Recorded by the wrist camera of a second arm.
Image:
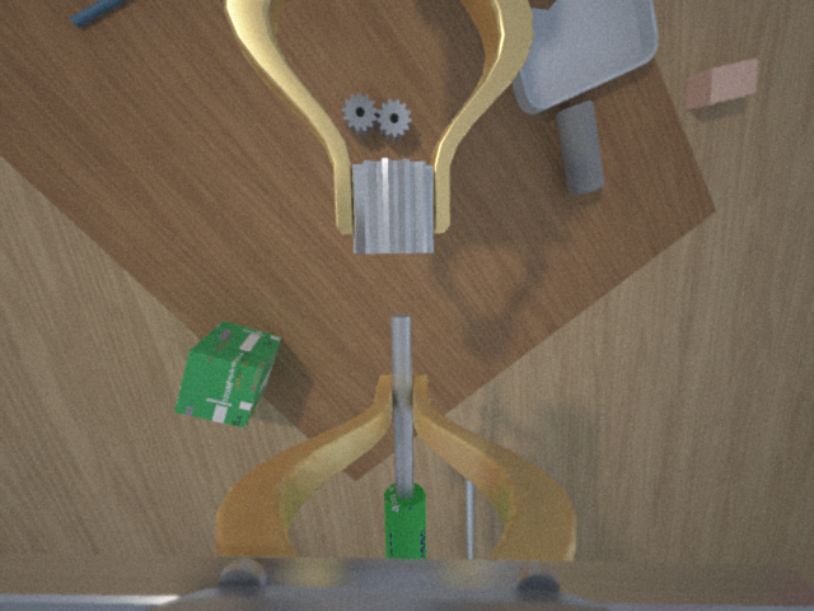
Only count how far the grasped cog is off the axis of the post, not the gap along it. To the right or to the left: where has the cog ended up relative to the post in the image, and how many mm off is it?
To the left, 1.6 mm
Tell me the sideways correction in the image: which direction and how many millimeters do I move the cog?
Right, 1.6 mm
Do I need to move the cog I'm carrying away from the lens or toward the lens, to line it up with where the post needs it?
I need to move it toward the lens.
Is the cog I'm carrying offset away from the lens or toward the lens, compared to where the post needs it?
It's offset away from the lens.
